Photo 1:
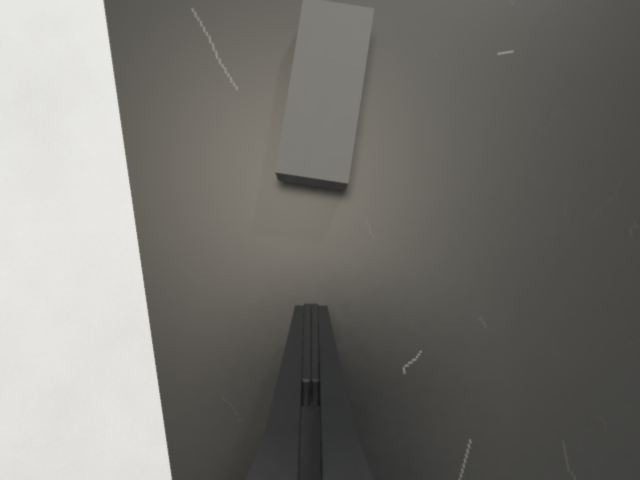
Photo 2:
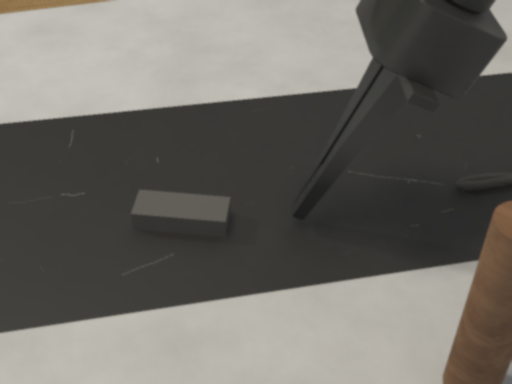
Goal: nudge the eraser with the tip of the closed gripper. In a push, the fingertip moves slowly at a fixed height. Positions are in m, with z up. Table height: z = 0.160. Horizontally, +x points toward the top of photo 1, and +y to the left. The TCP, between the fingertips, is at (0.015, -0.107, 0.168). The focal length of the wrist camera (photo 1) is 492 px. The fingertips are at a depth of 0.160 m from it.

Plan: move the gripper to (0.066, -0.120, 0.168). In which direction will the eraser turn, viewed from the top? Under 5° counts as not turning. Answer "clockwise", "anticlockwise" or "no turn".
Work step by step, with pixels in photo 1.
The push goes from (311, 314) to (349, 157).
In photo 1, it goes mostly up.
The center of mass is at (324, 96).
The push's line passes right of the center of mass.
Pushing up, right of the center of mass, turns it counterclockwise.
Answer: anticlockwise
